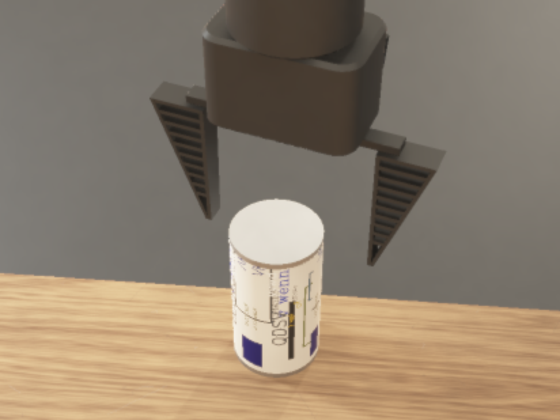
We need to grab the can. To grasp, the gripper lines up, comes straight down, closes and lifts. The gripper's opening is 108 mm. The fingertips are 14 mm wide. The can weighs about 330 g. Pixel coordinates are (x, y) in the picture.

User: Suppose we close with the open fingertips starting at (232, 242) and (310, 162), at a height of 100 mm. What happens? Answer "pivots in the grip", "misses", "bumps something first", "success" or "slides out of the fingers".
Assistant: bumps something first
